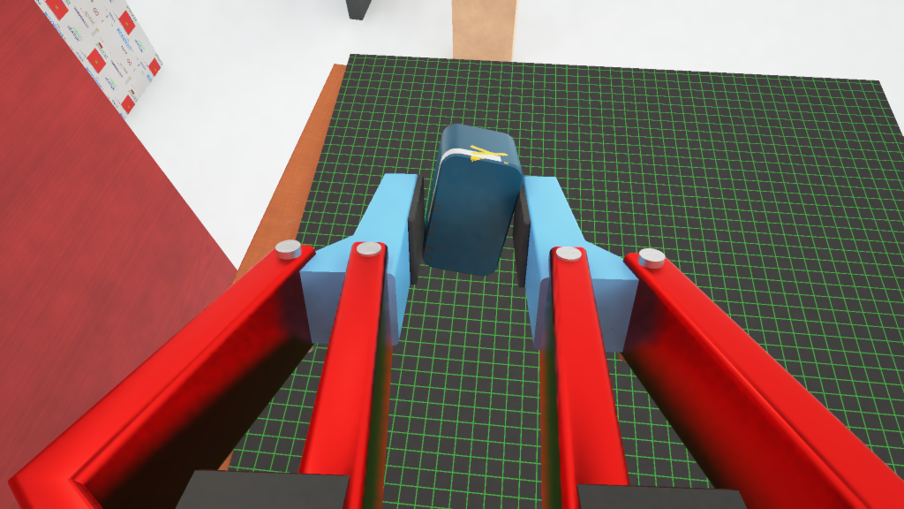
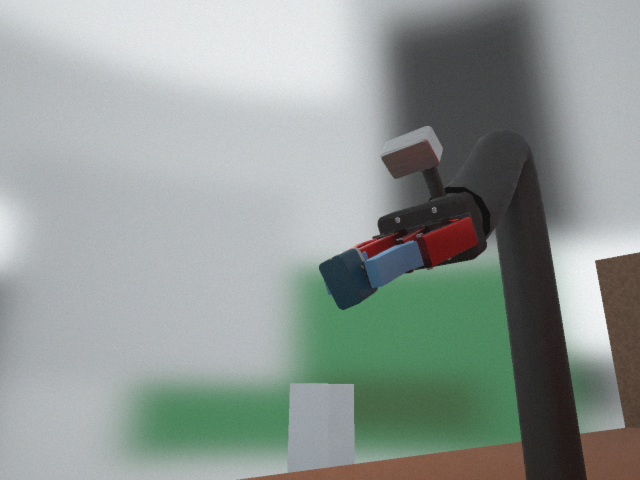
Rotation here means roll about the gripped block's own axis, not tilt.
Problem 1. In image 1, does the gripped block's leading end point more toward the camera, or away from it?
away

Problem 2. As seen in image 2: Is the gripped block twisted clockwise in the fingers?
no

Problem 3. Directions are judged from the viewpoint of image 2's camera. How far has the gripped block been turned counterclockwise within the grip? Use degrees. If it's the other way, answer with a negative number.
12
